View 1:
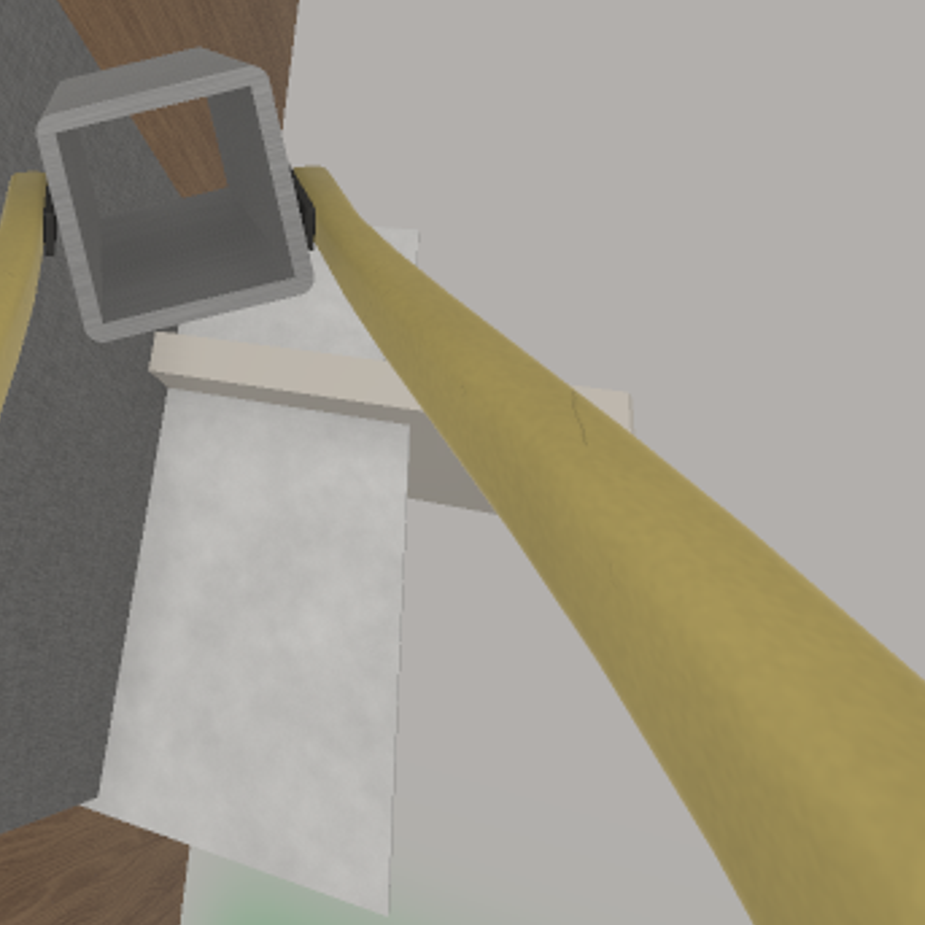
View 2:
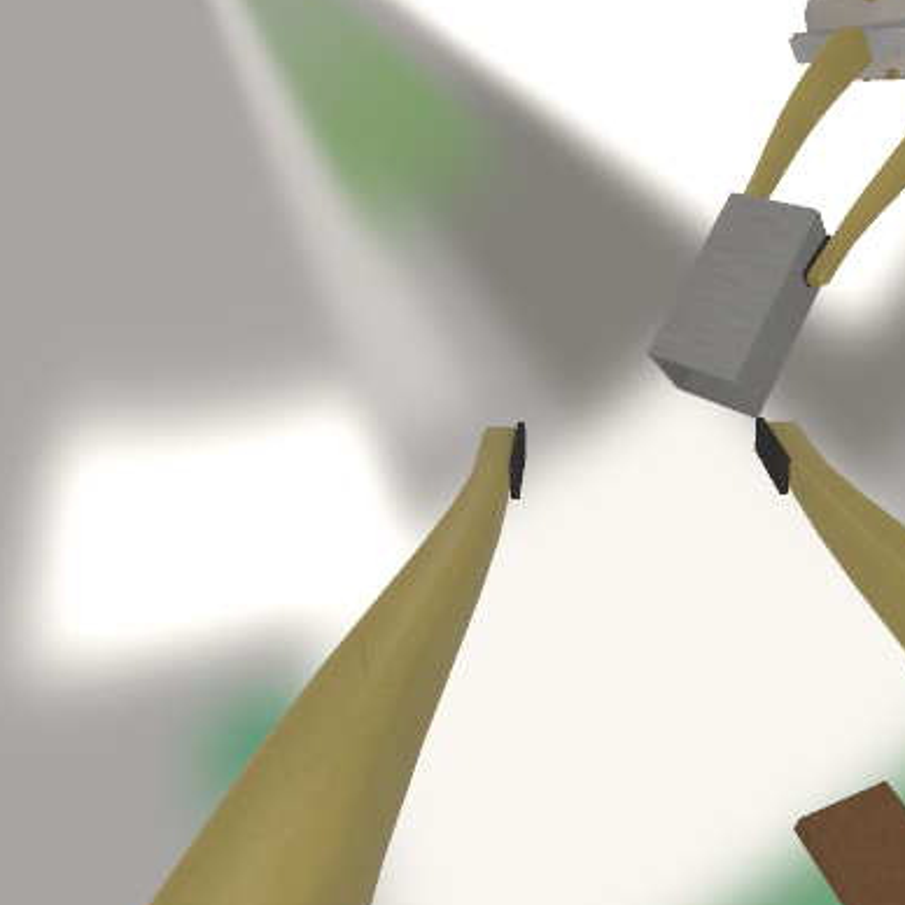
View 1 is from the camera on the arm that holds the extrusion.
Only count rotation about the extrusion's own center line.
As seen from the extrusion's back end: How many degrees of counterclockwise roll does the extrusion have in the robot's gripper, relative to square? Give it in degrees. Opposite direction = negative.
13

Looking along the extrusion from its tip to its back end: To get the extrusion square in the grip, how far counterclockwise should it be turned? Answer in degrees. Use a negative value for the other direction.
13

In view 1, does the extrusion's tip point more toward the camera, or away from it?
away
